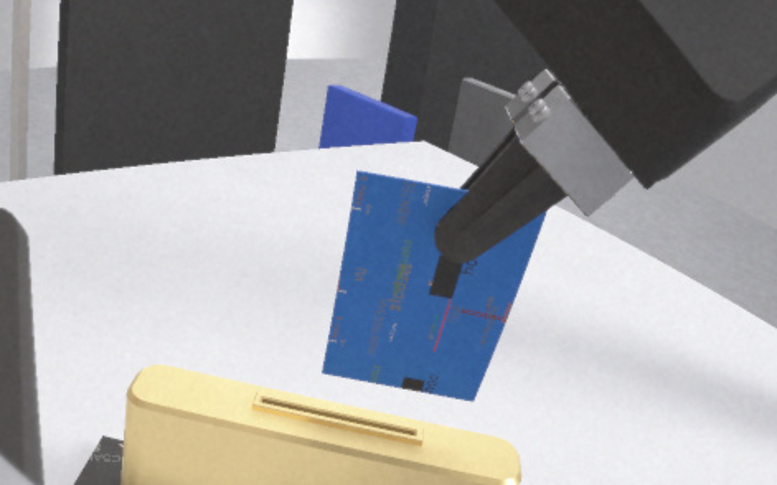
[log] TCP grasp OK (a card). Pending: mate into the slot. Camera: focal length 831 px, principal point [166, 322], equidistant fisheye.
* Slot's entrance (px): [339, 416]
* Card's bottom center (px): [398, 387]
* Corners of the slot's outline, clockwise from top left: [263, 397], [415, 430], [415, 435], [261, 401]
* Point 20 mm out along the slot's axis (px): [350, 368]
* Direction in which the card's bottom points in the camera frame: [0.02, 0.68, 0.73]
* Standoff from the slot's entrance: 17 mm
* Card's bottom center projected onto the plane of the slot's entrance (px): [387, 426]

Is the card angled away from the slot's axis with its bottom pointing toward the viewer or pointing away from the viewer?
Away

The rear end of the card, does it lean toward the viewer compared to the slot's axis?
Yes

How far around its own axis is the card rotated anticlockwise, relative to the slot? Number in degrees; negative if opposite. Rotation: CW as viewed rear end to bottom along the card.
1
